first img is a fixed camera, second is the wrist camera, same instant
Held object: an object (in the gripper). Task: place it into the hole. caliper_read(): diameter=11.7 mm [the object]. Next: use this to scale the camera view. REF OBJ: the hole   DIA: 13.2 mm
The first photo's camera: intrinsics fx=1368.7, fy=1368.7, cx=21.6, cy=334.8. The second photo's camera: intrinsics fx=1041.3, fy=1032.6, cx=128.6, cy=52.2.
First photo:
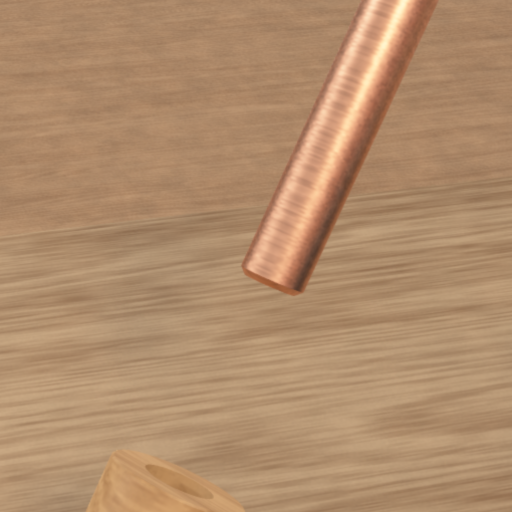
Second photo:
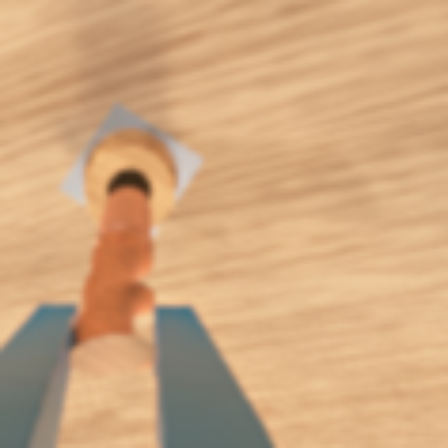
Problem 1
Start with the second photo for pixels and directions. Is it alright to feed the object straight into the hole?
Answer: Yes. It's lined up and straight, so slide it straight in.
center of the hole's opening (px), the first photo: x=179, y=481
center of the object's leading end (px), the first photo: x=269, y=285
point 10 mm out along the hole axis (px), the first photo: x=202, y=431
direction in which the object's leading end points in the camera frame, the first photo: [-0.39, 0.91, 0.16]
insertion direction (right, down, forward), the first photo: [-0.39, 0.91, 0.16]
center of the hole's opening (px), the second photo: x=129, y=190
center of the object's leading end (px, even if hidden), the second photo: x=127, y=211
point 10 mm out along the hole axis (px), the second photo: x=129, y=195
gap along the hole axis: 38 mm
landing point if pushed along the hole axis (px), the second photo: x=129, y=190
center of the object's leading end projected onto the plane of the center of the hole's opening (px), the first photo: x=179, y=481
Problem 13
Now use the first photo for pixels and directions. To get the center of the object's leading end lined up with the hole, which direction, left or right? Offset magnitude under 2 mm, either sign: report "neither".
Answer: neither
